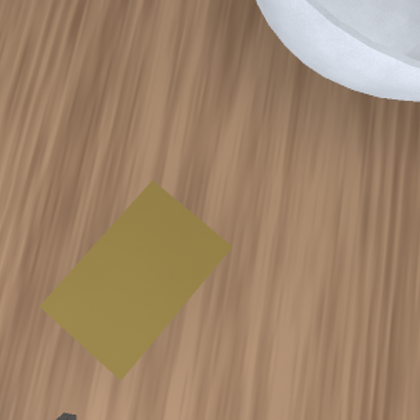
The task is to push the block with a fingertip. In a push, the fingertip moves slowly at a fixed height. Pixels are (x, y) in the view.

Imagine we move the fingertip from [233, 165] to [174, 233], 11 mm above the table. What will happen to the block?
It slides along with almost no turn.
